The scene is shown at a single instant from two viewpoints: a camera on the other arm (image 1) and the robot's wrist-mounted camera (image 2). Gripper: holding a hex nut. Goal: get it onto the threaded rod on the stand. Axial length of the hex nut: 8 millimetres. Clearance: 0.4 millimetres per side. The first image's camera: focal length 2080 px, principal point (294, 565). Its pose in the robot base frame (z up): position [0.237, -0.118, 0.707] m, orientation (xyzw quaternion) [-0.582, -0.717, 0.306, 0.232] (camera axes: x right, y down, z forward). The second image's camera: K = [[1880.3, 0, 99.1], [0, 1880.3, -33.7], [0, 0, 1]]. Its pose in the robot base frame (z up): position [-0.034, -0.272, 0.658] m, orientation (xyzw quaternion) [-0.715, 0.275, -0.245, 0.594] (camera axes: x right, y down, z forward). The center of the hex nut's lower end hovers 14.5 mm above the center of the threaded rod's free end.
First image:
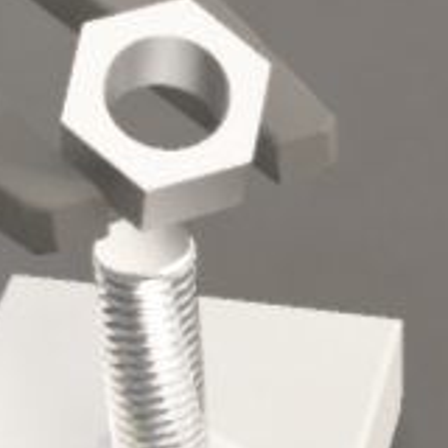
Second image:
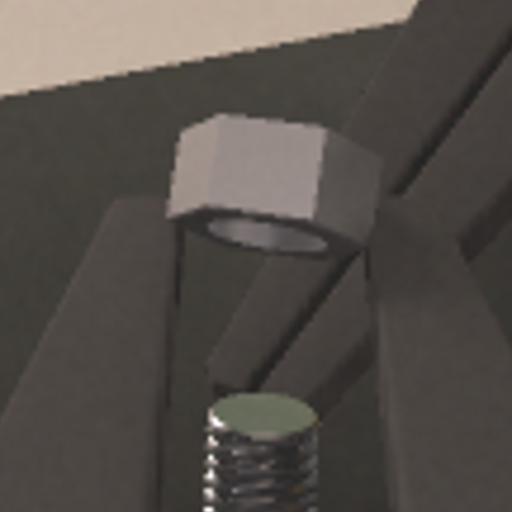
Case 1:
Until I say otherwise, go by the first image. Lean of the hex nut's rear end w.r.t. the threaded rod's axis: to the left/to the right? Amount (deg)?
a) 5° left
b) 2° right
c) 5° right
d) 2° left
c

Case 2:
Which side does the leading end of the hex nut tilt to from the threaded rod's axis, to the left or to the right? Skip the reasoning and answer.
left

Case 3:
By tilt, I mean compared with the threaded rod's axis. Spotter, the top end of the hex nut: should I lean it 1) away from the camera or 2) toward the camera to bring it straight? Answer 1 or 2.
1

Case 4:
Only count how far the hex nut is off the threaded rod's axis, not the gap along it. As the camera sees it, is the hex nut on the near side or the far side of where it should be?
the near side

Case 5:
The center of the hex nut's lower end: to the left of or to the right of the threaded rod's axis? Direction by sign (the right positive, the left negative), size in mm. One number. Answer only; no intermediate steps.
+2.4

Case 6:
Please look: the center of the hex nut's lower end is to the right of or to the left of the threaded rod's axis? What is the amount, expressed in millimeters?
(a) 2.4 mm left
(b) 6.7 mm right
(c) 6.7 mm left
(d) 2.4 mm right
d
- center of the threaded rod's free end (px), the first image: (143, 244)
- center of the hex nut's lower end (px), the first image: (160, 139)
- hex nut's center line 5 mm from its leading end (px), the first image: (164, 112)
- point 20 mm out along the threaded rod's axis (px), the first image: (125, 57)
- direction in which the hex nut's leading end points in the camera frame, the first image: [-0.12, 0.27, 0.95]
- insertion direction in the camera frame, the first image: [0.02, 0.71, 0.70]
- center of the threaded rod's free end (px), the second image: (263, 413)
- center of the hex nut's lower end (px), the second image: (266, 236)
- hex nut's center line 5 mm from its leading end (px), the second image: (274, 182)
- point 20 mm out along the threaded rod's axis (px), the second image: (272, 194)
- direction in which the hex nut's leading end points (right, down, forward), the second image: [-0.18, 0.93, -0.32]
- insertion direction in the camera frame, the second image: [-0.02, 0.98, 0.17]
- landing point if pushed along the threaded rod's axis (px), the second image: (260, 389)
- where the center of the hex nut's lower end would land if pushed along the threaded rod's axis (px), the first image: (171, 273)

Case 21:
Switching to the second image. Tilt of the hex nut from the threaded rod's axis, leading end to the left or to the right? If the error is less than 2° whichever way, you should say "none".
left
